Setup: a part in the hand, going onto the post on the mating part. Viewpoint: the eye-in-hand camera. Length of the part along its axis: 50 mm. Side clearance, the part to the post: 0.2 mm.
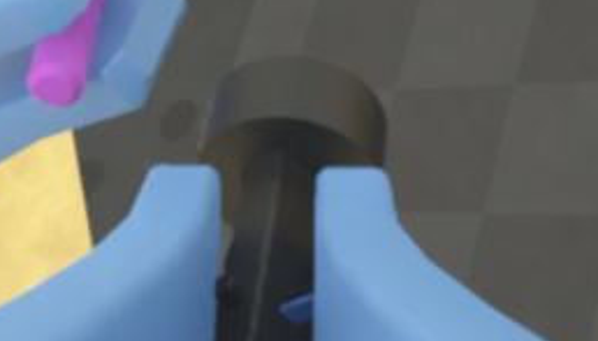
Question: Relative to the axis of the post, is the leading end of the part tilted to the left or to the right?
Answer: Right
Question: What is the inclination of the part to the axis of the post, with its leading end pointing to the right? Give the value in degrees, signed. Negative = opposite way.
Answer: 2
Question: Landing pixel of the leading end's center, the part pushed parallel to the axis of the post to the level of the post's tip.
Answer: [298, 106]
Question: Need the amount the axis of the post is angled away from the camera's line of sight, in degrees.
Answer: 43 deg
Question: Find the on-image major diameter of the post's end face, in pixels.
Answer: 40 px
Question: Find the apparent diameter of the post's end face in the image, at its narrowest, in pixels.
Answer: 29 px
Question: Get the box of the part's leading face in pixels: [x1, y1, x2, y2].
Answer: [208, 53, 387, 181]
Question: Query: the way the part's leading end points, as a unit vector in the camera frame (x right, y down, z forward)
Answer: [0.13, -0.74, 0.66]
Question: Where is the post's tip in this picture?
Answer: [53, 90]
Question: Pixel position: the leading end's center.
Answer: [297, 120]
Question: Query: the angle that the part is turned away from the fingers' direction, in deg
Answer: 35 deg
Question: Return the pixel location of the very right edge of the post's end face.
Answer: [73, 94]
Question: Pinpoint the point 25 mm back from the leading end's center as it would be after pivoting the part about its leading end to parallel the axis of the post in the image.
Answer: [279, 315]
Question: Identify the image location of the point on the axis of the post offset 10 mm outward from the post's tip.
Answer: [36, 160]
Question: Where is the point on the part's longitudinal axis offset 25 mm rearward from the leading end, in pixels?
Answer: [264, 324]
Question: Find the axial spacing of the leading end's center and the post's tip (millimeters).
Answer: 2.1 mm
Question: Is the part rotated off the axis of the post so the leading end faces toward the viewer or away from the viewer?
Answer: Toward
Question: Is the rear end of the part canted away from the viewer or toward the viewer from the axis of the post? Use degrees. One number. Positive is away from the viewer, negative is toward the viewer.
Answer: 3
